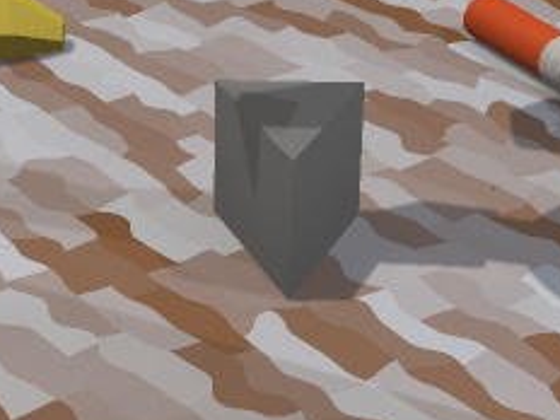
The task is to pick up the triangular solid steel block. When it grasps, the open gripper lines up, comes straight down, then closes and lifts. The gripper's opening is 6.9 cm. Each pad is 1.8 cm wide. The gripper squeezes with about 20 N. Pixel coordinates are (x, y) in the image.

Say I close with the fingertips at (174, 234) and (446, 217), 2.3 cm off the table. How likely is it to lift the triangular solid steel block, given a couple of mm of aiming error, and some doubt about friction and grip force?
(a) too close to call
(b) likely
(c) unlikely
a
